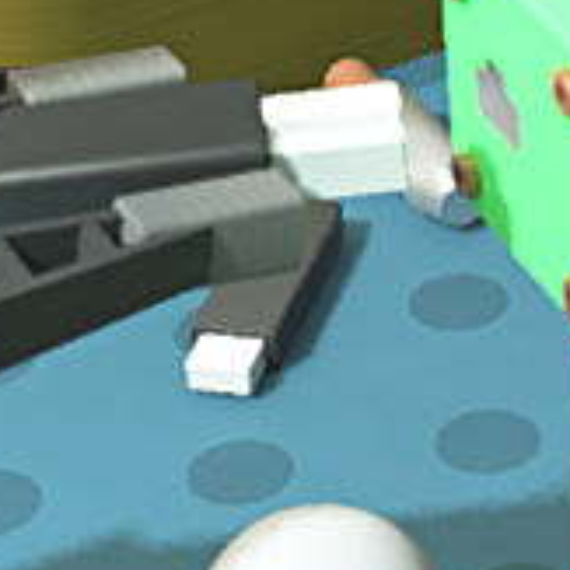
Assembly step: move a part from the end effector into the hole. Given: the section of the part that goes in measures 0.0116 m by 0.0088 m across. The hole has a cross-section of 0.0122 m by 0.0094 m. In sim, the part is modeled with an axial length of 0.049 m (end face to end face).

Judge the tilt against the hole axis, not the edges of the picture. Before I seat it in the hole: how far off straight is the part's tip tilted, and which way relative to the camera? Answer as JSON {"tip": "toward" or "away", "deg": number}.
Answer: {"tip": "toward", "deg": 16}

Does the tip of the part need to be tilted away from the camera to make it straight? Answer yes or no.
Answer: yes

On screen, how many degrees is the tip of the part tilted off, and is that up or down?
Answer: 10°, down
